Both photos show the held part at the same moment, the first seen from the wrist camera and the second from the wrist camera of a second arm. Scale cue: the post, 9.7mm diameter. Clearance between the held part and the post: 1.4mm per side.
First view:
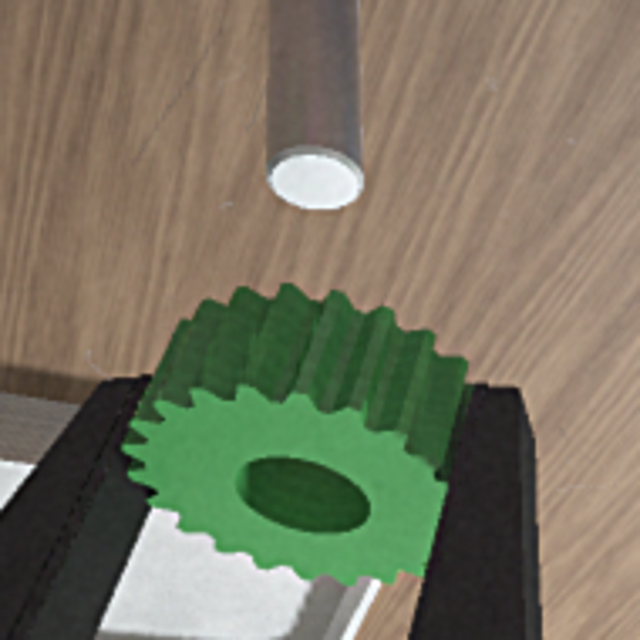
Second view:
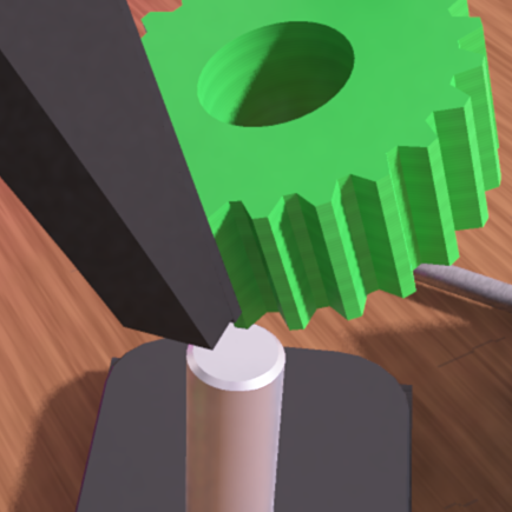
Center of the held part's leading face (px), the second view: (306, 186)
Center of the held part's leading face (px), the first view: (337, 398)
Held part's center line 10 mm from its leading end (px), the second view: (281, 97)
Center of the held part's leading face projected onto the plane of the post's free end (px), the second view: (291, 373)
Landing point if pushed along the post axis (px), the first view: (335, 219)
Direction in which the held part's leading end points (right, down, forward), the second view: [0.31, 0.64, 0.70]
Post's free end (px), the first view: (315, 183)
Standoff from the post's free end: 23.0 mm
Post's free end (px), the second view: (235, 350)
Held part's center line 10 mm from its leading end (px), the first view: (310, 475)
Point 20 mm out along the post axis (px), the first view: (316, 341)

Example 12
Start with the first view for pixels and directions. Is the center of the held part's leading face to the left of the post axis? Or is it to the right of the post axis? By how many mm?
2.0 mm right

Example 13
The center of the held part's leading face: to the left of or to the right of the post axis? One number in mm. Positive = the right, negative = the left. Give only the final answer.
2.0

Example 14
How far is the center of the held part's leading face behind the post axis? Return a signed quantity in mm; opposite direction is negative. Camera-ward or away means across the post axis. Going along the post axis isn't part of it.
5.7

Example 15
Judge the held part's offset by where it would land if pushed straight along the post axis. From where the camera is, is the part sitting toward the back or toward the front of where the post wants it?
back

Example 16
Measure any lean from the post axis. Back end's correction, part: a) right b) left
a

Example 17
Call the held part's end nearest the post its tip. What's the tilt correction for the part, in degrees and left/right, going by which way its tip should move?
15° left

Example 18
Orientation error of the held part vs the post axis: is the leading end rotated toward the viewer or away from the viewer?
Away

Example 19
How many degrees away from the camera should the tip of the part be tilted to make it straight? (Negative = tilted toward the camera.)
-7°
